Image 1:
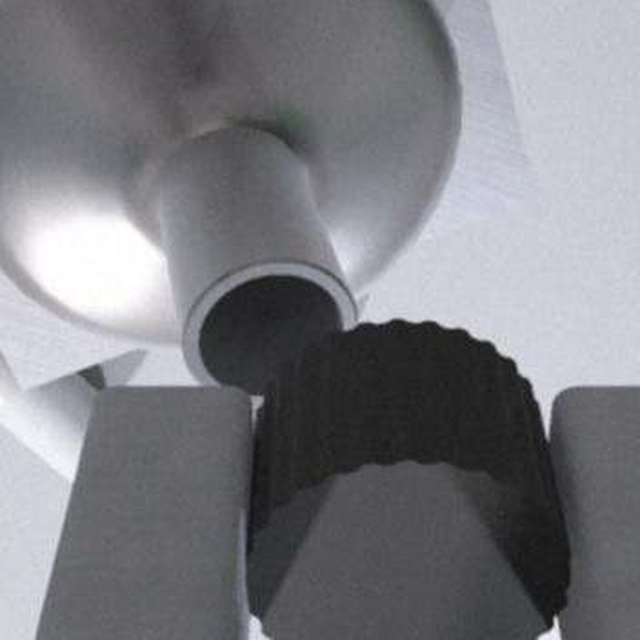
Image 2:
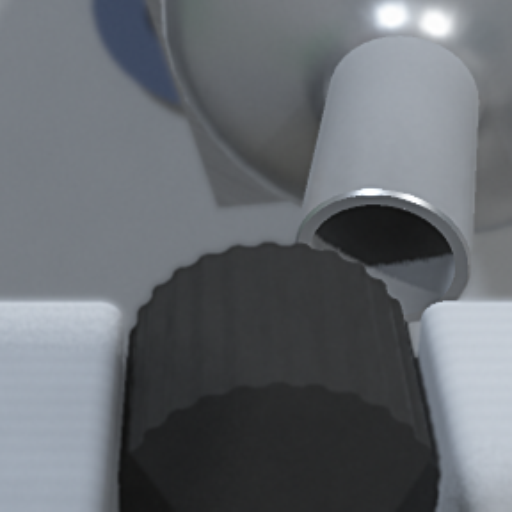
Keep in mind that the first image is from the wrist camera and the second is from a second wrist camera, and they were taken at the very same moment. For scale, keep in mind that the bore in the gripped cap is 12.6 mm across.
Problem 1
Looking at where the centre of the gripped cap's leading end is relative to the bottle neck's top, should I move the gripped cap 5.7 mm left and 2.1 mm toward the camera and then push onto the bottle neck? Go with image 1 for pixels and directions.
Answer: Not yet. Tilt the gripped cap's back end 12° right, pivoting on its leading end. Then make that move, and guide it straight on.
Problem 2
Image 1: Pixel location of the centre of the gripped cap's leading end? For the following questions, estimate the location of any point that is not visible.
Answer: [397, 432]
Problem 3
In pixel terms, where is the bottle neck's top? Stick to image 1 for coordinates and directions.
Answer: [271, 336]
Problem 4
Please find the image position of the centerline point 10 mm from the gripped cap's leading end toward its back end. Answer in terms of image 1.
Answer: [406, 564]
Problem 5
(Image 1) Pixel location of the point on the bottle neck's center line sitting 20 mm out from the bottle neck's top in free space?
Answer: [334, 558]
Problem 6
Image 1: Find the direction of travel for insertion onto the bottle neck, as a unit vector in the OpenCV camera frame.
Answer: [-0.21, -0.43, 0.88]
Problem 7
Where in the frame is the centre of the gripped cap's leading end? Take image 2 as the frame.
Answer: [268, 352]
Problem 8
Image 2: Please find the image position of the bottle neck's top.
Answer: [381, 261]
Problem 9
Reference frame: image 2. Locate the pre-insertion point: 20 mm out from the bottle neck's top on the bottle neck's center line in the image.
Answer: [348, 507]
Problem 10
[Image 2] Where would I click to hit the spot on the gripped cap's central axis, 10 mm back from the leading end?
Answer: [277, 483]
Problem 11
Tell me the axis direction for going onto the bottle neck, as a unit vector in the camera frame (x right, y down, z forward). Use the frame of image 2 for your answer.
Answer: [0.21, -0.52, 0.83]
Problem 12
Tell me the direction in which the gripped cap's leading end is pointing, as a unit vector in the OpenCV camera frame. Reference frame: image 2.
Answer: [0.00, -0.48, 0.88]
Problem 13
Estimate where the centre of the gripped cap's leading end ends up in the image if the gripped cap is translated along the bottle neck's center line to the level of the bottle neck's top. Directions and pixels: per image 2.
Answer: [293, 242]
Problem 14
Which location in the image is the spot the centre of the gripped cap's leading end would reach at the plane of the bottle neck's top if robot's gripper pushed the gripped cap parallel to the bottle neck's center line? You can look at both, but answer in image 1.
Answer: [359, 333]
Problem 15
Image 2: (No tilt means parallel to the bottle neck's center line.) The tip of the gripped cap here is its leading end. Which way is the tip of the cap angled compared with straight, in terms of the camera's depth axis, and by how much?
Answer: Away from the camera, 4°
